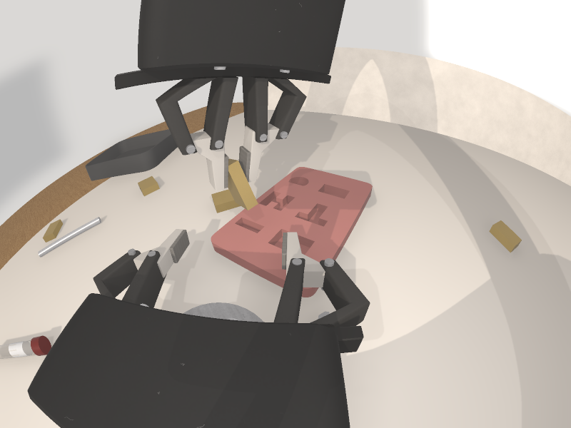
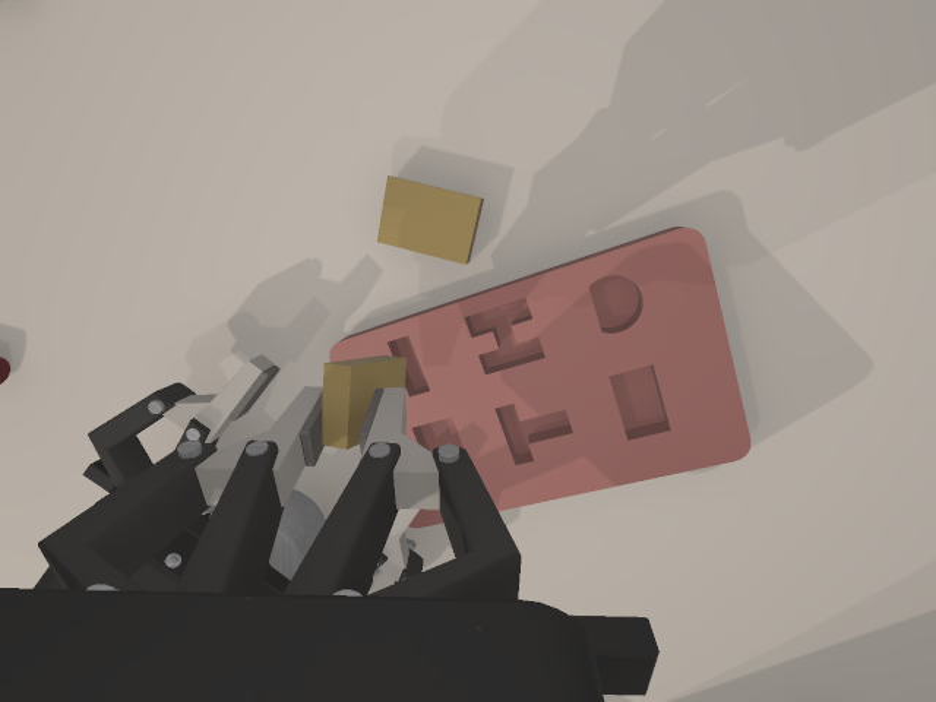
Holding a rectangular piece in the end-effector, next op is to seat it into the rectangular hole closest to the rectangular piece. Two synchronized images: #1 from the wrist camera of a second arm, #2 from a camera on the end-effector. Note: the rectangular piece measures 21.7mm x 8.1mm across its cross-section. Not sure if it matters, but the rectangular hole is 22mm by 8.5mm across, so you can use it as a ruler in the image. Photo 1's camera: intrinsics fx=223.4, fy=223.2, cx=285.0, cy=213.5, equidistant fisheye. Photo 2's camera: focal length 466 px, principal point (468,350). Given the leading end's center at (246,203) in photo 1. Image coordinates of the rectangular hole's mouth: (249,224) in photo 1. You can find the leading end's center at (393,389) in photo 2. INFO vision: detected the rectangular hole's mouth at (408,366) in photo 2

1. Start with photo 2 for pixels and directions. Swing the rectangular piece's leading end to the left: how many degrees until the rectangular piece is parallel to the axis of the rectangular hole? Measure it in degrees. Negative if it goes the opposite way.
10
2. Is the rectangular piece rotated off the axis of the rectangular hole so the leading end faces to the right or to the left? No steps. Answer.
Right
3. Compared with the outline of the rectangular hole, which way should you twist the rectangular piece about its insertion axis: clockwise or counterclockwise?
Twist it counterclockwise.
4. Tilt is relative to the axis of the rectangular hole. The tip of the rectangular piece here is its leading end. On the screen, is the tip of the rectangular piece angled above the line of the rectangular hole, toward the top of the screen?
No
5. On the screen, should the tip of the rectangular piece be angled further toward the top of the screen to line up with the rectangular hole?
Yes
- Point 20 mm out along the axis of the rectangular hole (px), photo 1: (245,202)
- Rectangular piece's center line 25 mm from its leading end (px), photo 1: (230,171)
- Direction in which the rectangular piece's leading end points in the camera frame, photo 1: [0.32, 0.79, 0.51]
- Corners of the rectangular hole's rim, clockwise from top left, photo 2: (387,342), (408,335), (430,391), (409,397)
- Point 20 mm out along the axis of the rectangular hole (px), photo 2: (391,387)
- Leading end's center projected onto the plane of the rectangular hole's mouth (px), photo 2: (409,369)
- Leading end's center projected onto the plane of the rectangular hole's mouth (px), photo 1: (250,225)
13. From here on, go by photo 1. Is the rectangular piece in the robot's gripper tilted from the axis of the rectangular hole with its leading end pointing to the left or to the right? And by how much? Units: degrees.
Right, 15°
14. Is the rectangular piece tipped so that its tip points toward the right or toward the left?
Its tip points toward the right.
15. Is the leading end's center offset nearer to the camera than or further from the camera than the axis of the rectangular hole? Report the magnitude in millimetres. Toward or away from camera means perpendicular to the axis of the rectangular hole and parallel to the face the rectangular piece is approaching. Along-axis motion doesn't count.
Nearer, 0.7 mm
